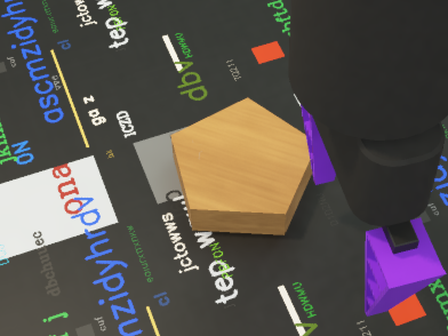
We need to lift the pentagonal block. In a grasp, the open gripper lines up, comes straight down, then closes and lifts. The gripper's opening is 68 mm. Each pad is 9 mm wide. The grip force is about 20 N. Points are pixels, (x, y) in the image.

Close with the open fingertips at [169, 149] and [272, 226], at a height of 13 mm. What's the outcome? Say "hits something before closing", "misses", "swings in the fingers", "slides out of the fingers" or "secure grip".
hits something before closing
